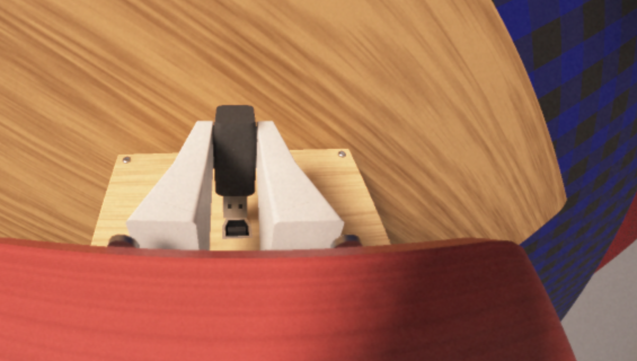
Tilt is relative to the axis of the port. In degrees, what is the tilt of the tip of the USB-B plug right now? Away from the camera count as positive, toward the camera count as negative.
-2°
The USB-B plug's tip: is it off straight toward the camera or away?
Toward, by 2°.
